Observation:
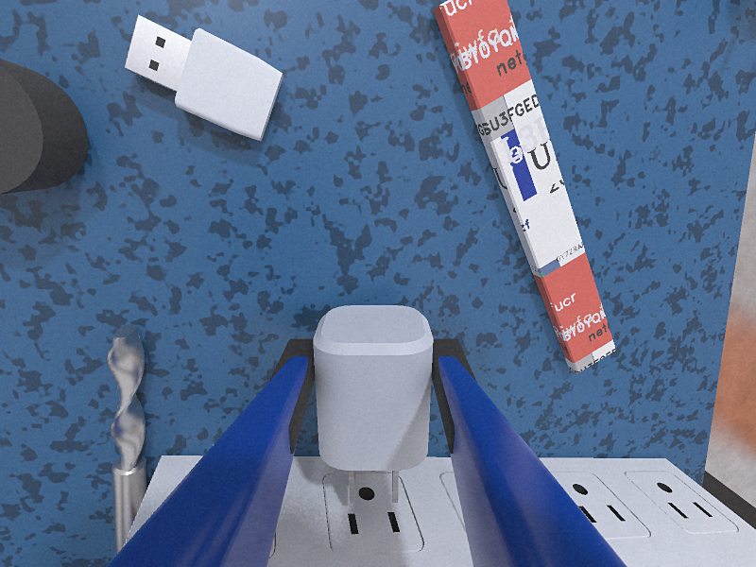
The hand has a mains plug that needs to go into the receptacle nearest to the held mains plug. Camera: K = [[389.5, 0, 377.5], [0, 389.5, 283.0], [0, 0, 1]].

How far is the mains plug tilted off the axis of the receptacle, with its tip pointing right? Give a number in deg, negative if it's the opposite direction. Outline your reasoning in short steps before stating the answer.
Tip at (374, 481)
50 mm back along its center line: (373, 336)
If it were straight, that would be at (408, 336)
The difference has a component of 33.0 px left
At about 3.61 px/mm, that's 33.0 / 3.61 = 9.1 mm
Its tail end leans asin(9.1 / 50) = 10° that way, so its tip points right
So: 10

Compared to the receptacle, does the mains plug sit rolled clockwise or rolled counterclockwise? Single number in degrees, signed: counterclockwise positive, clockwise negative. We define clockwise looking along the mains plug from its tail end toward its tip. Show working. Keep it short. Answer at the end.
Across its tip, its midline runs from (351, 481) to (396, 481)
Matched to the receptacle, that would run from (351, 485) to (395, 477)
So it's rolled about 13° clockwise
So: -13

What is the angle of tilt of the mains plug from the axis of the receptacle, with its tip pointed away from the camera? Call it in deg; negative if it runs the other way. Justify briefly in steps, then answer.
If it were straight, the mains plug would be seen about 49° from end-on
It's seen about 45° from end-on
Its tail end leans 49 - 45 = 4° toward the camera, so its tip points away from the camera
So: 4

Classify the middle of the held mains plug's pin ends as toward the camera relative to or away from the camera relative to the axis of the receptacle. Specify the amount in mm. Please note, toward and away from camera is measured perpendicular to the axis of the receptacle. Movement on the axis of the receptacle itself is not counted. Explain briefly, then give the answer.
Tip at (374, 481), receptacle at (370, 508)
Gap along the axis ≈ 8.0 mm
Pushed straight in, it lands at (369, 502)
Its miss has a component of 5.9 px away from the camera
Scale that way ≈ 2.52 px/mm
Offset = 5.9 / 2.52 = 2.3 mm
So: Away, 2.3 mm

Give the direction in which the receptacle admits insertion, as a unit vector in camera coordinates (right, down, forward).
[-0.19, 0.95, 0.26]

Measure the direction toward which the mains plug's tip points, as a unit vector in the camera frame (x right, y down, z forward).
[0.00, 0.95, 0.31]

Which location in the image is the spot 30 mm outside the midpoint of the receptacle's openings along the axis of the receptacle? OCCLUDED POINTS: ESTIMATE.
(389, 426)

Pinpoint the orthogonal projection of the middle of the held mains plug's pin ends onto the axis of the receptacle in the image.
(375, 487)
